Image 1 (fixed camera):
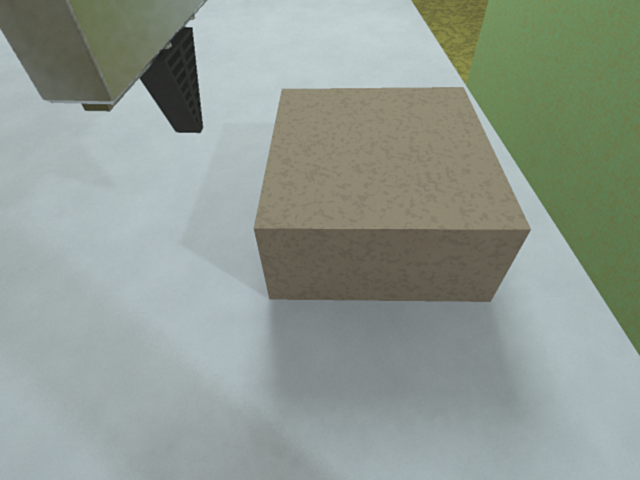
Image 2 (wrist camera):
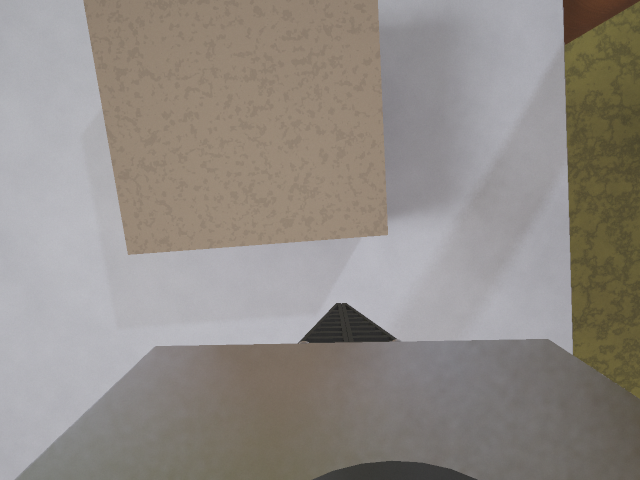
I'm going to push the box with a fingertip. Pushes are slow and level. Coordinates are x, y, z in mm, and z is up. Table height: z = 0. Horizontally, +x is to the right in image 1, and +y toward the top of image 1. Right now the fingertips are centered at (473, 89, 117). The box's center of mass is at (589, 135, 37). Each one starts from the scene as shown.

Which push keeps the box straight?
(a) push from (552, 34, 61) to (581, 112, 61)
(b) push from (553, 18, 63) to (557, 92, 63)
(a)
